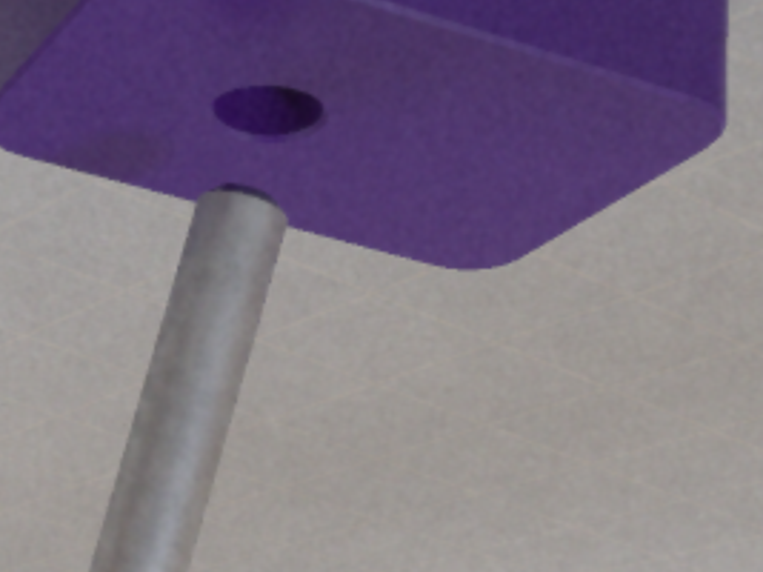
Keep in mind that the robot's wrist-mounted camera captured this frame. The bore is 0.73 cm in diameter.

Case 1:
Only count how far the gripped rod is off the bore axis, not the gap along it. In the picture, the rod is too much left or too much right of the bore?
Too much left

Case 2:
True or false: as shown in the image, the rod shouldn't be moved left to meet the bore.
True

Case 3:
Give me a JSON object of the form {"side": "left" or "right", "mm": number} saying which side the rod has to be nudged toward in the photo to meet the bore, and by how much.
{"side": "right", "mm": 1.0}

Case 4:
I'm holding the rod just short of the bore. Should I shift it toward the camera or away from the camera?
I should shift it away from the camera.

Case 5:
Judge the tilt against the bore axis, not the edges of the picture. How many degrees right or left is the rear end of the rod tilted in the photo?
12° left.

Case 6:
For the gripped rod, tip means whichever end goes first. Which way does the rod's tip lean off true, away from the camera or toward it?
Toward

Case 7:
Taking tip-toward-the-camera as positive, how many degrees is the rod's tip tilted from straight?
4 degrees
